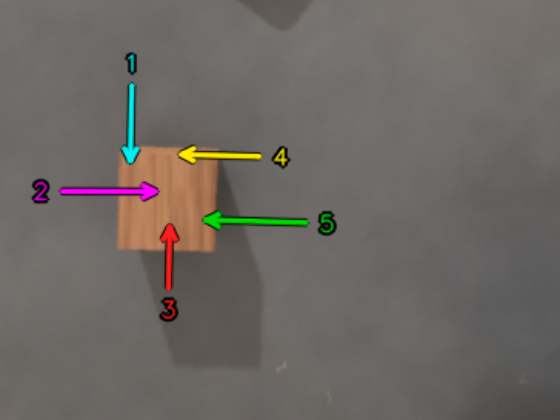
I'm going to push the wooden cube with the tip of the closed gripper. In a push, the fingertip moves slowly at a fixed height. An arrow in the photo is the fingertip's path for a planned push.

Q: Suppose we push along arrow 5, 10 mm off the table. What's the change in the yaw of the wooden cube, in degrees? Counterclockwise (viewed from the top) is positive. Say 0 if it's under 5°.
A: -16
